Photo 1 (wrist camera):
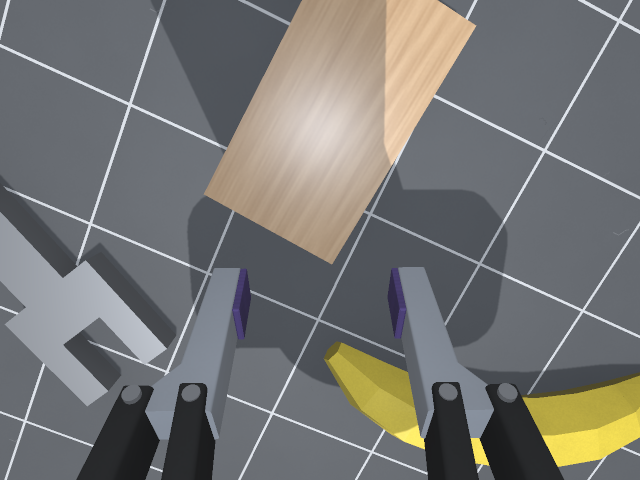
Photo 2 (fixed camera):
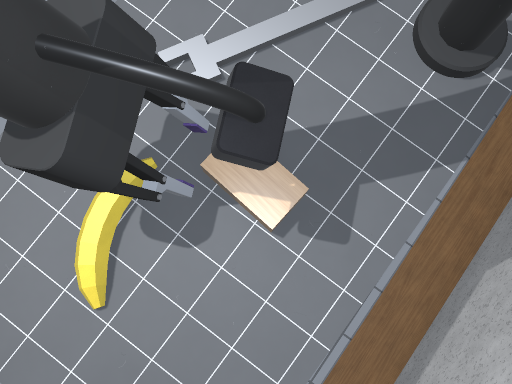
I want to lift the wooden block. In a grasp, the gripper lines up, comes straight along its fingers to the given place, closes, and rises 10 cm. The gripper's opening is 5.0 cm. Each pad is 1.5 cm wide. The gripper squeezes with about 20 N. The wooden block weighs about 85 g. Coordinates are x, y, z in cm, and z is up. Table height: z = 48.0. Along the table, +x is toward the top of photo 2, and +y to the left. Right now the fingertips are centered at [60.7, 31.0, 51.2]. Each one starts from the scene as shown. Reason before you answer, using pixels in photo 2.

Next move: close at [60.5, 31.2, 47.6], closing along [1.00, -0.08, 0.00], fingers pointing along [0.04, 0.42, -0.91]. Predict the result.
Open fingertips: [194, 193] and [199, 144]
Their height above the table: -0.4 cm
Way in: a finger hits the table at [209, 141].
Answer: A finger hits the table on the way in.

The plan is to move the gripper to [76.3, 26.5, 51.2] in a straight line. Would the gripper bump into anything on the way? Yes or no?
Path of the gripper's tip: [194, 158] to [243, 2]
Height above the table: 3.2 cm to 3.2 cm
Nothing is in the way.
Answer: No

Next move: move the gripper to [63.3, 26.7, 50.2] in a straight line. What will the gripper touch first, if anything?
Path of the gripper's tip: [194, 158] to [241, 134]
Height above the table: 3.2 cm to 2.2 cm
After 2.1 cm, a finger hits the wooden block at [212, 175].
Answer: The wooden block
